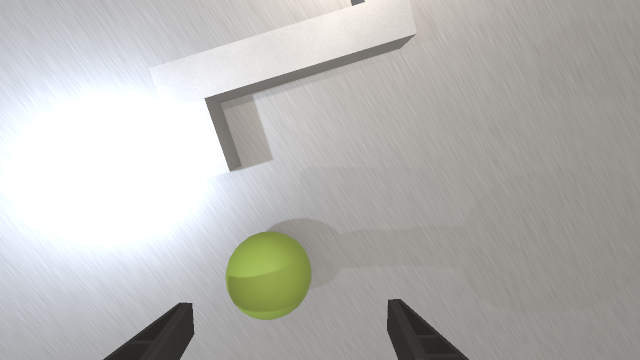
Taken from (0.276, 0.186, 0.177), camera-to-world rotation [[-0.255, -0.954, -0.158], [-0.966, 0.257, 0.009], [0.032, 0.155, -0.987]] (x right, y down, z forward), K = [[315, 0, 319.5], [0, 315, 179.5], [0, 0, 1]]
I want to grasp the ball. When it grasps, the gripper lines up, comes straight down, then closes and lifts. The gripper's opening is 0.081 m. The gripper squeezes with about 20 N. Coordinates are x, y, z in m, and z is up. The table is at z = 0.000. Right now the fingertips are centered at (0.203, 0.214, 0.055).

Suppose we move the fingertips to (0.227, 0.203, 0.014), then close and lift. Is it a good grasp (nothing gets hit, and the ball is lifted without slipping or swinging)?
No.
